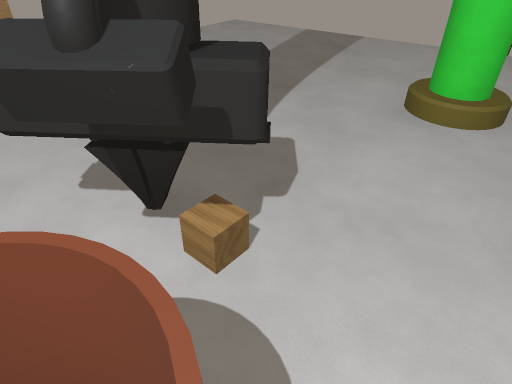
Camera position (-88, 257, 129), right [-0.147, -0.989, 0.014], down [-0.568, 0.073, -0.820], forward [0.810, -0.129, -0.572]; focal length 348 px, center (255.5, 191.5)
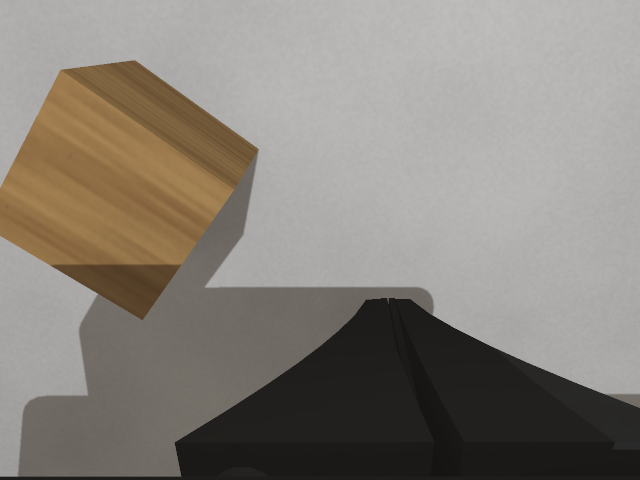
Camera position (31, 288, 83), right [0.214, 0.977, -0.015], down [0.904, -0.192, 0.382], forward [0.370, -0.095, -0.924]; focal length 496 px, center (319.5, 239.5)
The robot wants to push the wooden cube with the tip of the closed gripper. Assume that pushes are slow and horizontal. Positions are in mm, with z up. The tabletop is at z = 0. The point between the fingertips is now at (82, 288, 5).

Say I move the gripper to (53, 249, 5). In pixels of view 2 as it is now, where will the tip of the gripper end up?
(129, 228)

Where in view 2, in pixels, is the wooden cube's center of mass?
(138, 182)

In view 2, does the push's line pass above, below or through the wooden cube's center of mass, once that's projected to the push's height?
Below it

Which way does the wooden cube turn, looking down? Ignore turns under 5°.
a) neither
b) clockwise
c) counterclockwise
b
